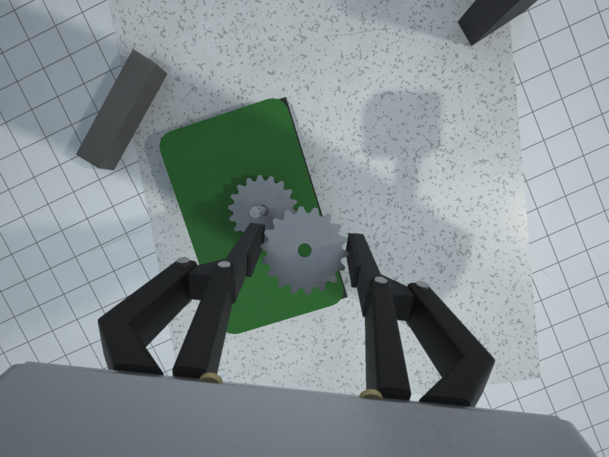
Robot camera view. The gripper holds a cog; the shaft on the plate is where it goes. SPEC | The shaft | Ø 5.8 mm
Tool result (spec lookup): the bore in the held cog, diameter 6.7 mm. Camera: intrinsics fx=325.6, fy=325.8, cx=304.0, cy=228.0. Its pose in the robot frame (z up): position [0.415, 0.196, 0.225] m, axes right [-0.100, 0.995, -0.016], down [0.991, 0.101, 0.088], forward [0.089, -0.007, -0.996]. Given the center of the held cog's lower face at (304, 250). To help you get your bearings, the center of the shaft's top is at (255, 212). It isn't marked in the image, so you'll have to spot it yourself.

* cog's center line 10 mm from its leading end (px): (304, 250)
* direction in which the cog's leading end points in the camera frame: [-0.01, 0.06, 1.00]
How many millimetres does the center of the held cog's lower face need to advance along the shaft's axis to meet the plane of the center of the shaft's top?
Can't tell exactly when looking along the axis: roughly 0 to 10 mm. A side view would settle it.
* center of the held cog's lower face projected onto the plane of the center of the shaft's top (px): (304, 248)
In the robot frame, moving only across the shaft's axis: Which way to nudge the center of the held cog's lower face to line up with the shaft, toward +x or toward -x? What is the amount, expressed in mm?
-x, 16.8 mm
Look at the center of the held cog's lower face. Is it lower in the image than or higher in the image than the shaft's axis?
lower
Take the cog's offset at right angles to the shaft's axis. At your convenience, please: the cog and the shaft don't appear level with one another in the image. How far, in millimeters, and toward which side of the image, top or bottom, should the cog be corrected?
Toward the top, 19.5 mm
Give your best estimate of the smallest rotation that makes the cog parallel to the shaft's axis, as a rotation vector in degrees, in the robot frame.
[1, 9, 0]
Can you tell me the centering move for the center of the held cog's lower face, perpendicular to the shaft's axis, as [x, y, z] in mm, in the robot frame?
[-16.8, -27.8, 0.0]
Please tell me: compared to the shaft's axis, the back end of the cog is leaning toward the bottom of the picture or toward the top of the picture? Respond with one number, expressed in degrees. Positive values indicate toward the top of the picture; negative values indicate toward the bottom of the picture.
+9
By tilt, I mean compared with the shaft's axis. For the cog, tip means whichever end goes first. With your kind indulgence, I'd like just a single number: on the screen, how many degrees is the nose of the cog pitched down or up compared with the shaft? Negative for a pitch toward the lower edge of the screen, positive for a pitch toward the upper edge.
-9°
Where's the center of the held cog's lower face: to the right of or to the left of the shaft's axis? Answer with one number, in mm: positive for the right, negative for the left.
+26.0
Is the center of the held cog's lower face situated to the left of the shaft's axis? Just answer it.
no
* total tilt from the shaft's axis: 9°
